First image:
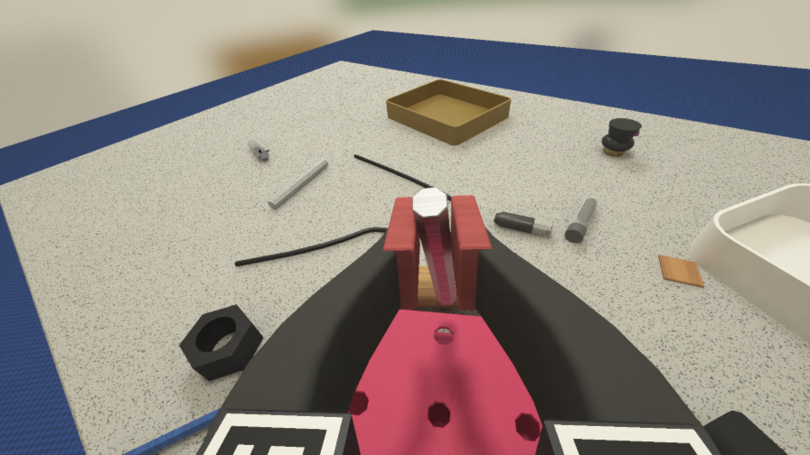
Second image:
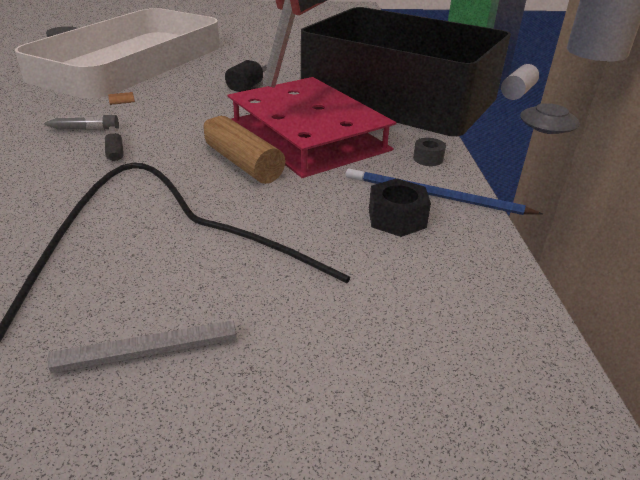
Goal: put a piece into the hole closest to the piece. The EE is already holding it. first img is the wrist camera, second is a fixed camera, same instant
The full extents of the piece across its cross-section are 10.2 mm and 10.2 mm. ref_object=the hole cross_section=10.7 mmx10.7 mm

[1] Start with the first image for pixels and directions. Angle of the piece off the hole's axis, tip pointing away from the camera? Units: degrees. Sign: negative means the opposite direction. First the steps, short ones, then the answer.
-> If it were straight, the piece would be seen about 35° from end-on
It's seen about 17° from end-on
Its upper end leans 35 - 17 = 18° toward the camera, so its tip points away from the camera
So: 18
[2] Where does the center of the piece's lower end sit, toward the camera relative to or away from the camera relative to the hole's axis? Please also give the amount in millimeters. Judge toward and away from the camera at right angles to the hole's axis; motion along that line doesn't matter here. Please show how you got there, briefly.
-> The first image: tip at (446, 296), hole at (443, 335)
The second image: tip at (269, 85), hole at (278, 116)
Let g be the gap along the axis, d the offset away from the first image's camera, and s the offset to the right in the first image
s ≈ 1.0 mm
In the first image it looks 20.1 mm out along the axis: 0.47 g + 0.88 d - 0.01 s = 20.1
In the second image it looks 24.9 mm out along the axis: 0.92 g - 0.21 d + 0.33 s = 24.9
Solving: g = 28.5 mm, d = 7.7 mm
So: away, 7.7 mm
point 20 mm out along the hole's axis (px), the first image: (444, 317)
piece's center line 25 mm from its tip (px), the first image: (443, 279)
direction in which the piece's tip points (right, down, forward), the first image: [0.17, 0.49, 0.85]
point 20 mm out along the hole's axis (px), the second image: (278, 93)
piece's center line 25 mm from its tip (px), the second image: (277, 54)
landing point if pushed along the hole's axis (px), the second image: (270, 118)
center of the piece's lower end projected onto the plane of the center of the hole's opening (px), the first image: (445, 323)
